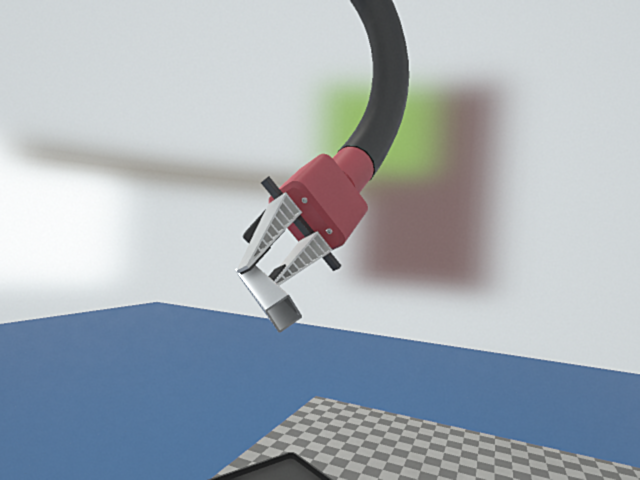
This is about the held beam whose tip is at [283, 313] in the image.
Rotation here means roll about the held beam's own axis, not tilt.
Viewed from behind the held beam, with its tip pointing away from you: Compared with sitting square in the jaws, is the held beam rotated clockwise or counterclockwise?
counterclockwise

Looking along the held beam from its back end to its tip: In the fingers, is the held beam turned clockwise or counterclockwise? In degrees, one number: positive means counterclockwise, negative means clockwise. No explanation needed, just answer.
+9
